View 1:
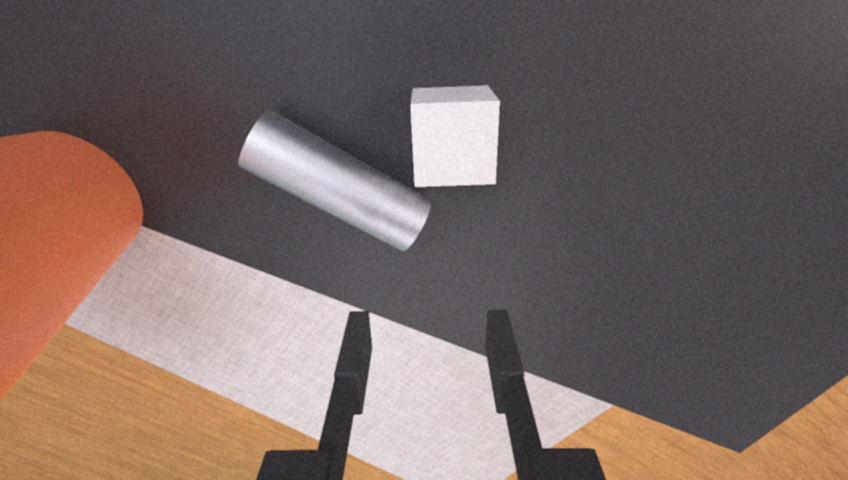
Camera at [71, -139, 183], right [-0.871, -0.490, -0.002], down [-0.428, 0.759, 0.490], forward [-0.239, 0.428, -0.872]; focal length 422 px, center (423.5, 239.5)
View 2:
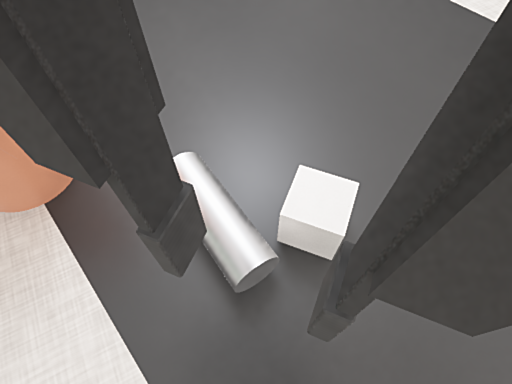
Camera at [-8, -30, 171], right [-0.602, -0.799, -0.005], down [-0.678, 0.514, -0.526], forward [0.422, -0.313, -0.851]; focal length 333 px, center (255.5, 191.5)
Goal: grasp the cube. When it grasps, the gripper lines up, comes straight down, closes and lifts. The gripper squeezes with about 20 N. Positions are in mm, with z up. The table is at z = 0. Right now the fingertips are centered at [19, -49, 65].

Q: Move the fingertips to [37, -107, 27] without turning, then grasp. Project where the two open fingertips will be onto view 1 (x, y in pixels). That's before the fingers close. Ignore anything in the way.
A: [406, 139] and [518, 138]

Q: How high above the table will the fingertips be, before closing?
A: 27 mm

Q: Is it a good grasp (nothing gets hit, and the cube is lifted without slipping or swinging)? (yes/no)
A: yes

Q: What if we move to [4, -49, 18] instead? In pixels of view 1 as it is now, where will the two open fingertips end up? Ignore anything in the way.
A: [411, 275] and [501, 274]

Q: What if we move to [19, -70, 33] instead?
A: [402, 242] and [505, 241]

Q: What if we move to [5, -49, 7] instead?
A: [409, 262] and [494, 261]
